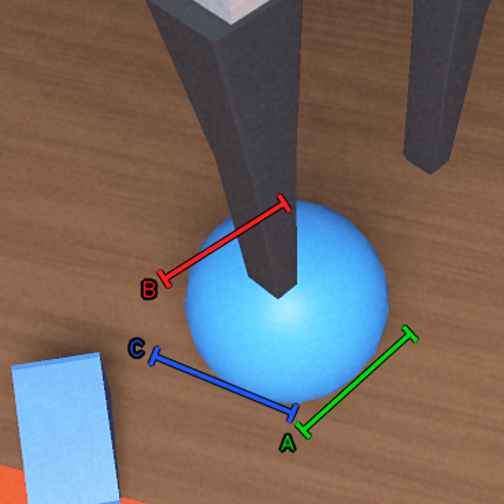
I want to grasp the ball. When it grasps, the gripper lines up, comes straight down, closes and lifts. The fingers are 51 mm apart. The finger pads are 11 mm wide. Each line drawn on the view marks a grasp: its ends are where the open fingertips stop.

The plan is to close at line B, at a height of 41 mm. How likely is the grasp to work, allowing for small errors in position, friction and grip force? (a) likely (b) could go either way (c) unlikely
c
